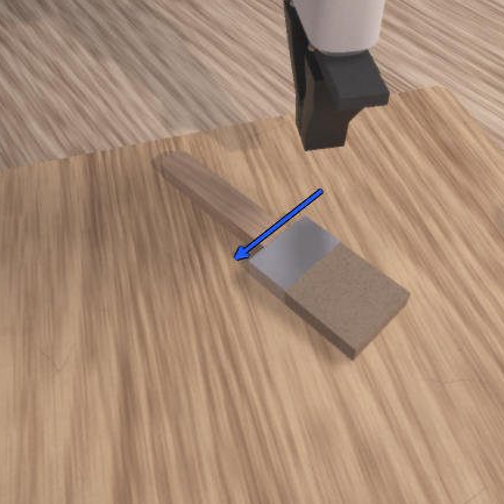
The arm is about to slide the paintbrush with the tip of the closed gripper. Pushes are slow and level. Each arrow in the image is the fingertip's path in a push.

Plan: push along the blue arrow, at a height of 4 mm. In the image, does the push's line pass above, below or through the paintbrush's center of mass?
Above it

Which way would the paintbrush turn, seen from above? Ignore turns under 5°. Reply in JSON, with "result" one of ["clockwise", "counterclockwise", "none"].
{"result": "counterclockwise"}
